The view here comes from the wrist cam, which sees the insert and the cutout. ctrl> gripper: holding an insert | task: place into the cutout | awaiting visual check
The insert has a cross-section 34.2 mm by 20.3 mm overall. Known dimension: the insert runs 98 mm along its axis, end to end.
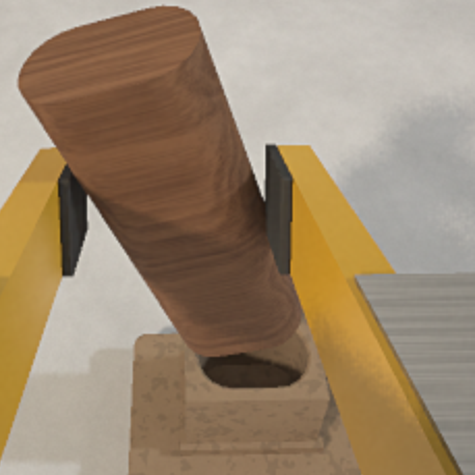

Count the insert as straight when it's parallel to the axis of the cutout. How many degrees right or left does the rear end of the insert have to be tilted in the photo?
16° right.
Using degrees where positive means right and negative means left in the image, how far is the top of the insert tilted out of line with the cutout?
-16°
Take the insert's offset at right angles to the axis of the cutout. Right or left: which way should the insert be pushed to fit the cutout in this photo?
It should be pushed to the right.
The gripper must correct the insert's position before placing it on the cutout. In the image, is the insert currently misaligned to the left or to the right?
To the left
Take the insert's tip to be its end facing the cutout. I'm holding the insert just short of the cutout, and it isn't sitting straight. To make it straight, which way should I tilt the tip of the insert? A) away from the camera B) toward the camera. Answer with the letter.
B
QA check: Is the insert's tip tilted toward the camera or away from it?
The tip is tilted 5° away from the camera.
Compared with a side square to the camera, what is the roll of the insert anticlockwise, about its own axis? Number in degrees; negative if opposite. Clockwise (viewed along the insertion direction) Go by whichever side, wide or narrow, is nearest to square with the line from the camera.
-20
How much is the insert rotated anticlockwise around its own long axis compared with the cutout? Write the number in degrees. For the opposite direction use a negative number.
0
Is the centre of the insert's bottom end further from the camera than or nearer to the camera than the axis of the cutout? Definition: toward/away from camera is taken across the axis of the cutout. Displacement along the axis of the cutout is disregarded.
Nearer
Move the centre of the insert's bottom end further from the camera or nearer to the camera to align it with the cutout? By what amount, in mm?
Further, 8.6 mm
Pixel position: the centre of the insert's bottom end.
(239, 315)
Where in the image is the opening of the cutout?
(252, 352)
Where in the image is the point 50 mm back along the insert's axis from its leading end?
(186, 209)
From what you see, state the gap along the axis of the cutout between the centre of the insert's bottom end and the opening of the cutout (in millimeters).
35.8 mm
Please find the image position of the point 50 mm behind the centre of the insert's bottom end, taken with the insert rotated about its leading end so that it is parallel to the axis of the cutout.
(250, 196)
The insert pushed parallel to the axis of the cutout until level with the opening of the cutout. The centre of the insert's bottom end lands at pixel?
(233, 376)
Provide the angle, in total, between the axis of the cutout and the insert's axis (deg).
17°
